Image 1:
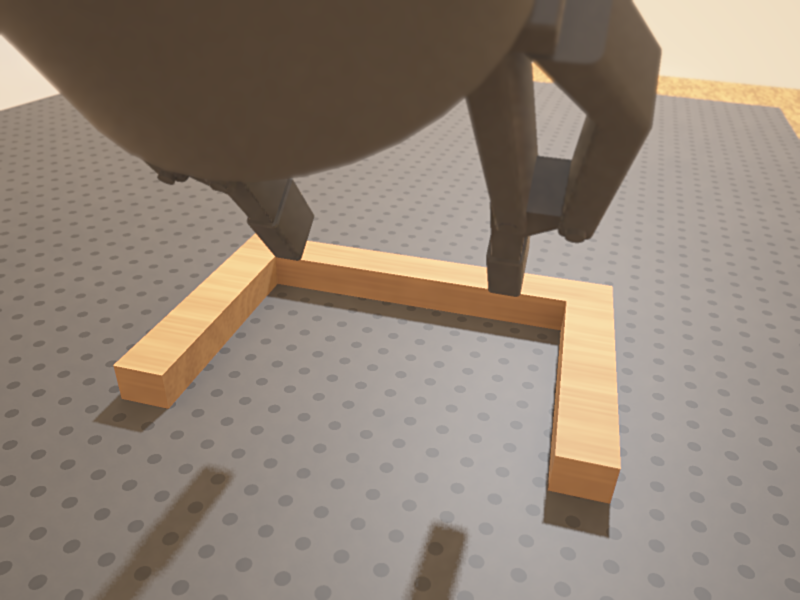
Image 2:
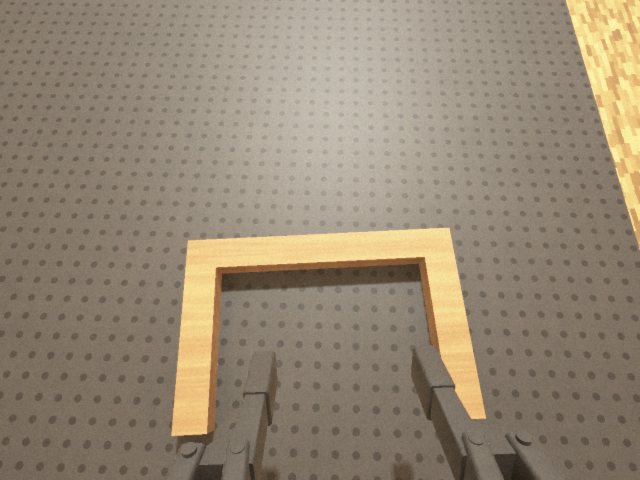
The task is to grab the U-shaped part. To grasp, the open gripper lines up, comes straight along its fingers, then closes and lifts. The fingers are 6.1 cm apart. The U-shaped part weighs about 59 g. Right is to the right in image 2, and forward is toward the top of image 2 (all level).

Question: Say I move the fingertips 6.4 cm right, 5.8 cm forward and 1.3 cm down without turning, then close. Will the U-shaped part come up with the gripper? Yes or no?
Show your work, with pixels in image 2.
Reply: Open fingertips: (402, 253) and (515, 250)
Their height above the table: 4.6 cm
Way in: clear.
Between the pads: nothing. They close 3.5 cm short of it.
Answer: No

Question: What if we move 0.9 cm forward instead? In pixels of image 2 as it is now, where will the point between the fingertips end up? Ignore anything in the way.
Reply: (343, 343)

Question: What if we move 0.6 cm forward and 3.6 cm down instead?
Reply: (340, 354)
